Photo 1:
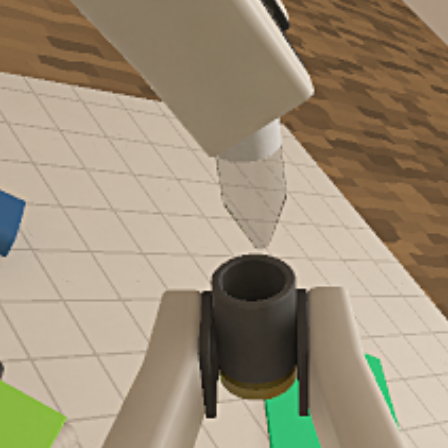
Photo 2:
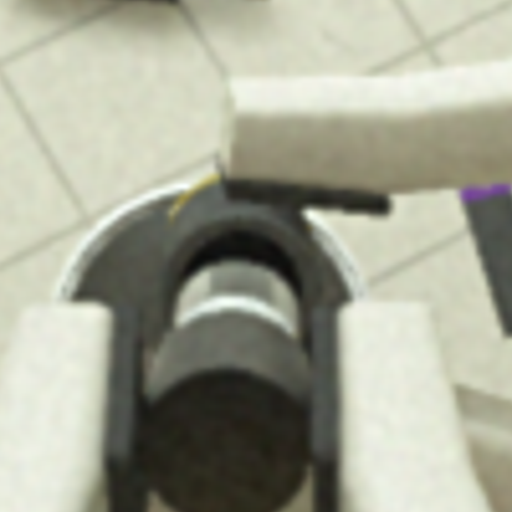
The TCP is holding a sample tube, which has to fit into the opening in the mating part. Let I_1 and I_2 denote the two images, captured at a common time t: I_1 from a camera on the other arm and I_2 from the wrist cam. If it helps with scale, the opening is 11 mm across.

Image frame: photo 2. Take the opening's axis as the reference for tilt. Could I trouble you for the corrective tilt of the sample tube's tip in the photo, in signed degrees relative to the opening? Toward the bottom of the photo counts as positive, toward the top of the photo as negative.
+4°

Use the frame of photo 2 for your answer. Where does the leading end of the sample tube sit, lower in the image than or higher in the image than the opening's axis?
higher
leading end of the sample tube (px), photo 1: [261, 244]
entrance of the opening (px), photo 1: [253, 278]
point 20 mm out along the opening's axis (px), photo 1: [247, 179]
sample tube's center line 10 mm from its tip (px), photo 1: [254, 193]
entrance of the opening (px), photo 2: [240, 291]
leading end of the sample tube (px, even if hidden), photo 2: [239, 290]
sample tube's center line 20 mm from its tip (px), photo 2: [233, 364]
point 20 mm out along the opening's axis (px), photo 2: [242, 345]
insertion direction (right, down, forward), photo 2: [-0.07, -0.26, 0.96]
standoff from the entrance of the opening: 7.0 mm
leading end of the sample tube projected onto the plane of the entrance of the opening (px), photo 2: [239, 273]
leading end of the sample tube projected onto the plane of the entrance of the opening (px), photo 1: [263, 277]

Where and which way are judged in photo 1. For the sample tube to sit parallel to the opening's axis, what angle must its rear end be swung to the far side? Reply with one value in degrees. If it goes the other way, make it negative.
-1
